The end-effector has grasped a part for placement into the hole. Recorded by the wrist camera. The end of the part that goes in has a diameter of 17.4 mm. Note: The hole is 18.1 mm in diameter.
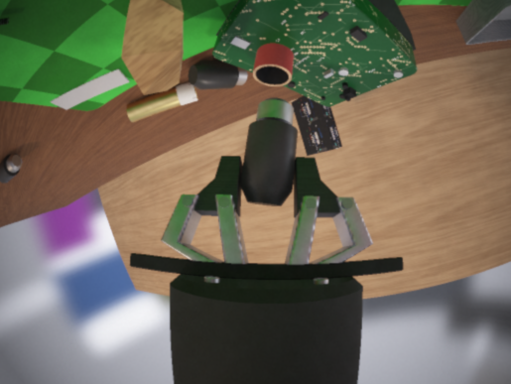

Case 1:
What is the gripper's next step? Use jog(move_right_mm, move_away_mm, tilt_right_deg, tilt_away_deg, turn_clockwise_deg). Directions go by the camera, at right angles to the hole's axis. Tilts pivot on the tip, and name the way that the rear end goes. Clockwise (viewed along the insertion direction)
jog(-4.1, 4.8, 0, 0, 0)
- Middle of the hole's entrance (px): (272, 76)
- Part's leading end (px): (276, 103)
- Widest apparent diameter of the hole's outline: 34 px
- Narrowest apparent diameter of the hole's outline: 19 px
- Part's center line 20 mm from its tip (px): (271, 142)
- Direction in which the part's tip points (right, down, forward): [0.11, -0.98, 0.17]
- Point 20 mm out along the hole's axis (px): (267, 108)
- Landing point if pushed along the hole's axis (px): (280, 72)
